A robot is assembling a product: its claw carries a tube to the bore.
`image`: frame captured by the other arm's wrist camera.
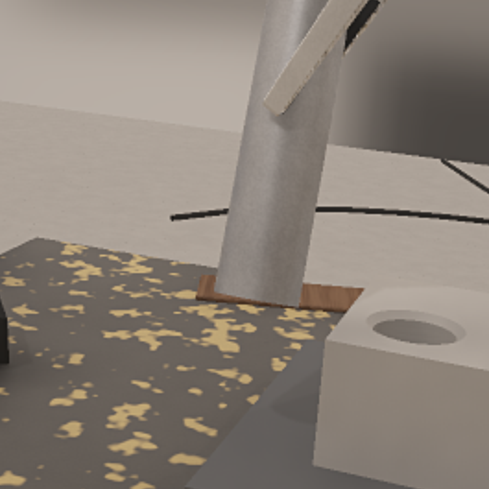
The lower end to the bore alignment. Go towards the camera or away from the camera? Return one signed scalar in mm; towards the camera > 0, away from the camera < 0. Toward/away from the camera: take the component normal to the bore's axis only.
-14.2

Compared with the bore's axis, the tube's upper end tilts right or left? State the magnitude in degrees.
right, 4°

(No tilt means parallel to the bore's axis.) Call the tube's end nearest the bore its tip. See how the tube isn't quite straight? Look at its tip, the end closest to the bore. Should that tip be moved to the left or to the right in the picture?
Right

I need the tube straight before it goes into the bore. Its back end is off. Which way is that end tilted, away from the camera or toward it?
Away from the camera.

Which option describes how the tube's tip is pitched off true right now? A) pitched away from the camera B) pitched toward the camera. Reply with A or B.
B
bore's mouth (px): [415, 326]
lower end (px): [256, 299]
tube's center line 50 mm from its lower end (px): [292, 98]
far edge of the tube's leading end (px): [258, 298]
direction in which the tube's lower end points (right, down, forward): [-0.18, 0.98, -0.09]
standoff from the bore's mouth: 7.2 mm
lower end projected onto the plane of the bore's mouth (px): [253, 327]
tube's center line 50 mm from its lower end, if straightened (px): [273, 95]
